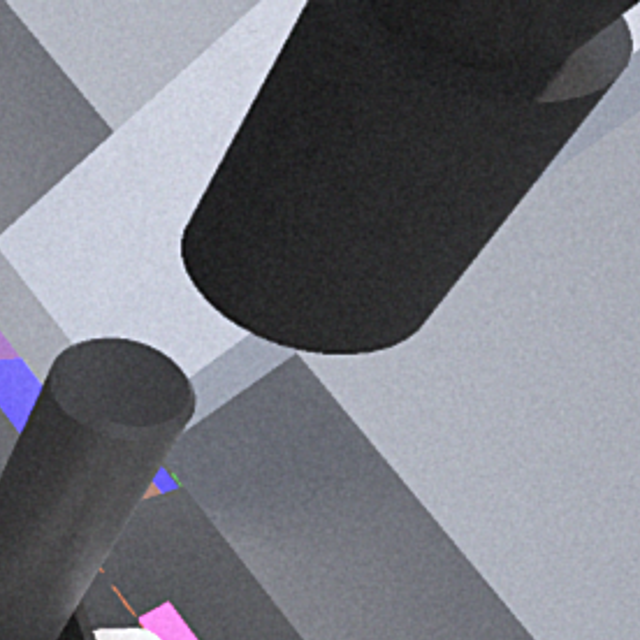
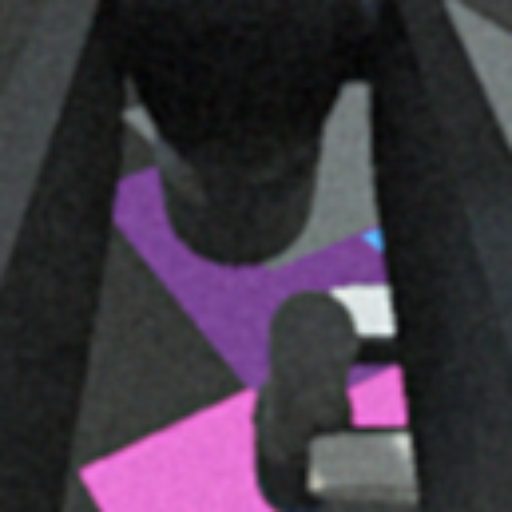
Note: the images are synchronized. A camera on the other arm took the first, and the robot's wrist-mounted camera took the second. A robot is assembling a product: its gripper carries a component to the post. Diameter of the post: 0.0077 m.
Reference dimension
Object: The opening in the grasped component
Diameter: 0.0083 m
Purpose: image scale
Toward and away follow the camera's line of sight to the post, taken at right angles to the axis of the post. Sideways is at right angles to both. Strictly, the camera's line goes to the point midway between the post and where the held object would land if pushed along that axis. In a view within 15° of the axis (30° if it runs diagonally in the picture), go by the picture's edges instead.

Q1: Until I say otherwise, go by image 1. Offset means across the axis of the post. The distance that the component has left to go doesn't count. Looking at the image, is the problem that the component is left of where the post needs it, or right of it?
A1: It's right of it.
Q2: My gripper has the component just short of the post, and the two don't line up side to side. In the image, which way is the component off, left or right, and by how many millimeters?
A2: Right, 5 mm
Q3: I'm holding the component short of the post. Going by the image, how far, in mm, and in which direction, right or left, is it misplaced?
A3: 5 mm, right
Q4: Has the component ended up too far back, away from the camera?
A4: Yes
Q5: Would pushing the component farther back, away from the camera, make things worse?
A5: Yes
